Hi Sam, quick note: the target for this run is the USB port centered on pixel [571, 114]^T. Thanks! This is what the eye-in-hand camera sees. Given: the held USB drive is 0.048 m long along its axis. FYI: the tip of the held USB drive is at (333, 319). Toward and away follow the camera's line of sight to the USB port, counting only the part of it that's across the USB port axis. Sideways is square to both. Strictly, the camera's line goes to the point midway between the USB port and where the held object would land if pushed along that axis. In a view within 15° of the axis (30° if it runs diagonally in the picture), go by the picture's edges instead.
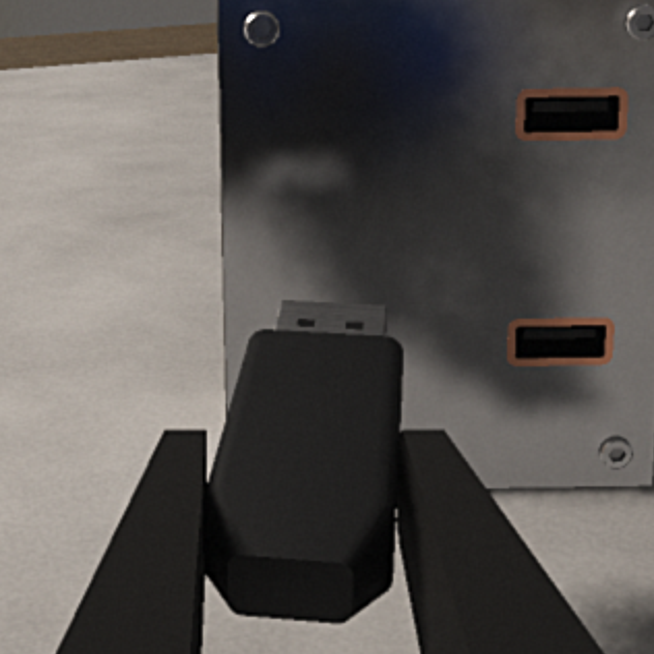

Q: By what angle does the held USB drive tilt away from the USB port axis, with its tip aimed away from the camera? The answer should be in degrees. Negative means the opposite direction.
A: -1
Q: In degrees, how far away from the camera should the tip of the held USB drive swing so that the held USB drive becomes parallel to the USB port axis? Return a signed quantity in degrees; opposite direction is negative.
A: 1
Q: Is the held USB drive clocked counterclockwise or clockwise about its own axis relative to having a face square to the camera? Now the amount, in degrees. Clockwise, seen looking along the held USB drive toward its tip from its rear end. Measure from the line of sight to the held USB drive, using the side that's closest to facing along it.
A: 7° counterclockwise
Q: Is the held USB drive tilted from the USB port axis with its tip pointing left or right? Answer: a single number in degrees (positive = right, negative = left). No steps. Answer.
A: 9
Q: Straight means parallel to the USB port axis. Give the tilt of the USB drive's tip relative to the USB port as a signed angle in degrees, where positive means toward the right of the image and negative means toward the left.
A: +9°
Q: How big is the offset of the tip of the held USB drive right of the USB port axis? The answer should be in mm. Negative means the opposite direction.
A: -36.9
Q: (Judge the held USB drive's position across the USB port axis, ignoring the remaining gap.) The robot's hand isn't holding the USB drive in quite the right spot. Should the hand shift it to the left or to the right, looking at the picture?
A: It should shift it to the right.
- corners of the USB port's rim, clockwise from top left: (524, 97), (620, 95), (618, 131), (523, 133)
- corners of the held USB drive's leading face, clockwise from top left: (281, 298), (387, 304), (386, 340), (280, 334)
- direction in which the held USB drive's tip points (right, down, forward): [0.14, -0.35, 0.93]
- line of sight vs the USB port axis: 19°
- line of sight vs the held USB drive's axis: 27°
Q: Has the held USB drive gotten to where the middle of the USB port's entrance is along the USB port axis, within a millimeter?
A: no
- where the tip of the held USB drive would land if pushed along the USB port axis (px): (320, 246)
